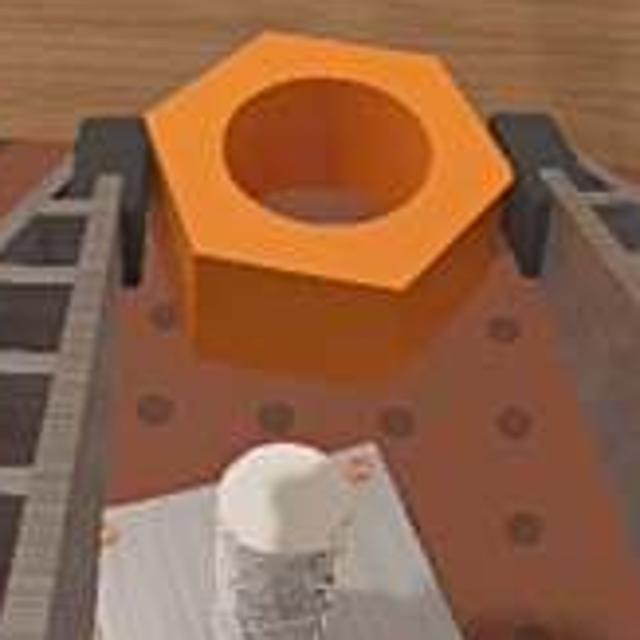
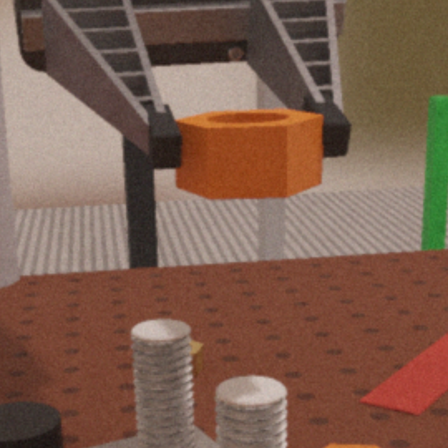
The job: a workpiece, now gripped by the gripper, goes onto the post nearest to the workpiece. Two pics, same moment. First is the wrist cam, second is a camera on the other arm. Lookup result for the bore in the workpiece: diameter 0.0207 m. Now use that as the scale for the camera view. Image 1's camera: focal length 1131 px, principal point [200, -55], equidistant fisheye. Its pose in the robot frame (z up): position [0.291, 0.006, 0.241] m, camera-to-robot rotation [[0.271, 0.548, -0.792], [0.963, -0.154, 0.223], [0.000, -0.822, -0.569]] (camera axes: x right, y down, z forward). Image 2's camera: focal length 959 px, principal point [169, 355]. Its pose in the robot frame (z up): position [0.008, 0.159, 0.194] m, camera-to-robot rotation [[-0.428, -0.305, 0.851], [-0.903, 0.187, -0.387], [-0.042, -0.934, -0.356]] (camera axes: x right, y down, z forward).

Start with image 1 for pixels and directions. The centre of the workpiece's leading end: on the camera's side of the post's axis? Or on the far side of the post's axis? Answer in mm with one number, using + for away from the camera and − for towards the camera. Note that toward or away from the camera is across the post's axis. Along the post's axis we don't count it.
0.2
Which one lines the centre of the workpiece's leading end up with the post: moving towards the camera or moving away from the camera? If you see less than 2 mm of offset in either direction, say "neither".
neither
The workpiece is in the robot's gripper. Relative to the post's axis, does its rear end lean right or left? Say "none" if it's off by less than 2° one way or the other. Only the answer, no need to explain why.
none
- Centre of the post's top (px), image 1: [286, 497]
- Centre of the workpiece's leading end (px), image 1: [315, 257]
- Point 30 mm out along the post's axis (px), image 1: [300, 388]
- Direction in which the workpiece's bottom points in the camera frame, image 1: [0.00, 0.82, 0.57]
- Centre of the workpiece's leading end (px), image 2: [248, 186]
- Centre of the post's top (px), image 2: [250, 388]
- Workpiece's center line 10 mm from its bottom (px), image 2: [247, 146]
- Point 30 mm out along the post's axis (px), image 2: [249, 283]
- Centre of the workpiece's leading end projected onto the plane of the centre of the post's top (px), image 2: [250, 388]
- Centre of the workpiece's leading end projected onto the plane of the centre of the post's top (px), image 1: [286, 496]
